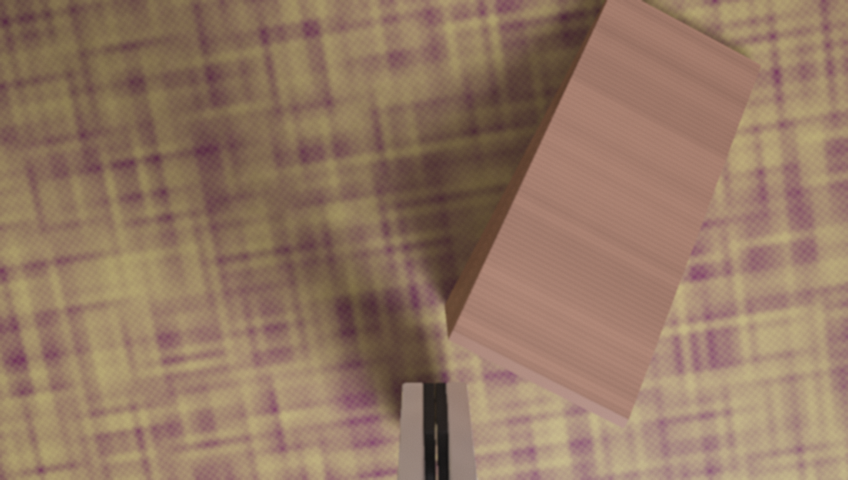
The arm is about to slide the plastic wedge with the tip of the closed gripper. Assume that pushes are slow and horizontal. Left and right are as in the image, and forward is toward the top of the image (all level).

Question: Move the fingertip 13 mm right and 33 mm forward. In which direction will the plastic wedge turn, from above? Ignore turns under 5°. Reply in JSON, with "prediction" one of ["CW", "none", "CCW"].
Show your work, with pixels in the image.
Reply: The push goes from (435, 416) to (493, 273).
In the image, it goes mostly up.
The center of mass is at (584, 235). Projected to the push's height, it's at (580, 234).
The push's line passes left of the center of mass.
Pushing up, left of the center of mass, turns it clockwise.
Answer: {"prediction": "CW"}

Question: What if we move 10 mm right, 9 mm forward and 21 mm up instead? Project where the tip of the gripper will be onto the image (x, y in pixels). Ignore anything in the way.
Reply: (486, 416)

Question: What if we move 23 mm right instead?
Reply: (533, 417)

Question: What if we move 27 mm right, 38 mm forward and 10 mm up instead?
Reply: (569, 259)
